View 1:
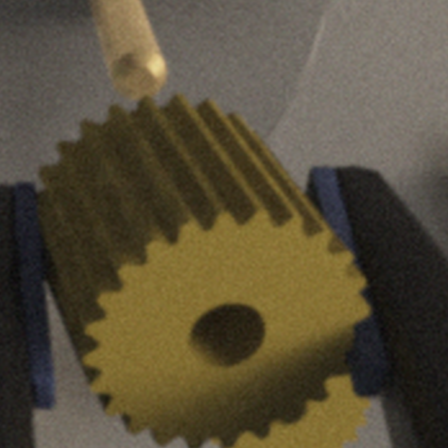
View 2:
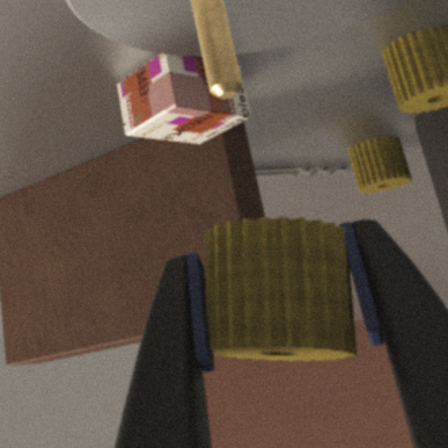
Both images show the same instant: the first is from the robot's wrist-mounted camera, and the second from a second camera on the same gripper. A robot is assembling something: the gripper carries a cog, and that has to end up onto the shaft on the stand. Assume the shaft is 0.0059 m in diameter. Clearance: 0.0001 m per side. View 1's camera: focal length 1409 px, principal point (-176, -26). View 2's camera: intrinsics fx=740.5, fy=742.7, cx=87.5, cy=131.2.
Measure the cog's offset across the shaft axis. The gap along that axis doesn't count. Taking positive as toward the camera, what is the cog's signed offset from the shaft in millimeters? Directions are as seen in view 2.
+1 mm
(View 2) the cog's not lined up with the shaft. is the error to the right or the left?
to the right
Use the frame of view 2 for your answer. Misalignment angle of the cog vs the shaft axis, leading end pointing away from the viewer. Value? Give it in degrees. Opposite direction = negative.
4
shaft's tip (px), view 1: (140, 80)
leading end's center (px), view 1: (150, 204)
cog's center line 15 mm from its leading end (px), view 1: (209, 305)
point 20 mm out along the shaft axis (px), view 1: (170, 166)
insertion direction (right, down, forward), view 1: [0.07, -0.33, 0.94]
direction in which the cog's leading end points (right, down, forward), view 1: [-0.10, -0.39, 0.92]
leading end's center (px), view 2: (274, 234)
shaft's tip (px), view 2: (227, 95)
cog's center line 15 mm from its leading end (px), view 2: (278, 328)
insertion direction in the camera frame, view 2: [-0.13, -0.93, 0.35]
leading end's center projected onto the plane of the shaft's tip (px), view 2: (241, 90)
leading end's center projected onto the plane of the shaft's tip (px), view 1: (115, 86)
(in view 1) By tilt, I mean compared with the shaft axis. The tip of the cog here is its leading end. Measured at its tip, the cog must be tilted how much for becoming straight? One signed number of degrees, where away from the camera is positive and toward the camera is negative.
+7°
